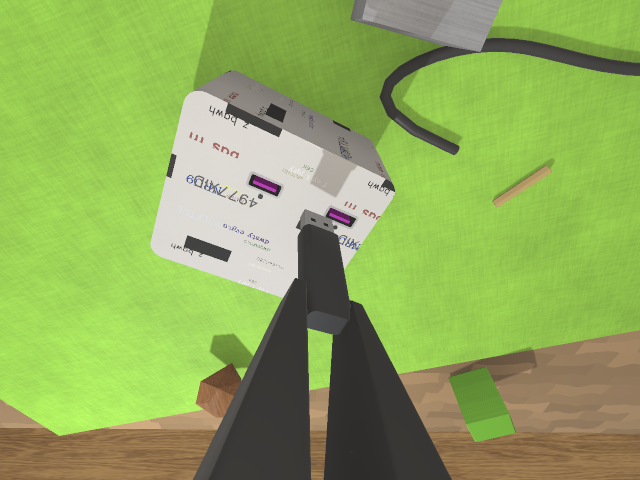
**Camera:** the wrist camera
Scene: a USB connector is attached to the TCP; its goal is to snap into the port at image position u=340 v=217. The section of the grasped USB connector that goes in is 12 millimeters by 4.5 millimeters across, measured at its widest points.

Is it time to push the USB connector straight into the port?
Not yet. Swing the USB connector's back end 2.5° left and 3.8° towards the camera, pivoting on its leading end. Move the USB connector 10.0 mm right and 5.7 mm away from the camera. Then guide it straight in.
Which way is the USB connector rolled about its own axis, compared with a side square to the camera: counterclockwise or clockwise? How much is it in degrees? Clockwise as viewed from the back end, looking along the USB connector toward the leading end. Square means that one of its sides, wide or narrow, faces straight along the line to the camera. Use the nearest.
clockwise, 31.1°
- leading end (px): (316, 218)
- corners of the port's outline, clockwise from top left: (330, 207), (356, 218), (350, 227), (324, 216)
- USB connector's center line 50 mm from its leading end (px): (326, 322)
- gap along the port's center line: 8.8 mm
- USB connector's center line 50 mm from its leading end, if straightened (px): (316, 314)
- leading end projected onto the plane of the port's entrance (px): (316, 207)
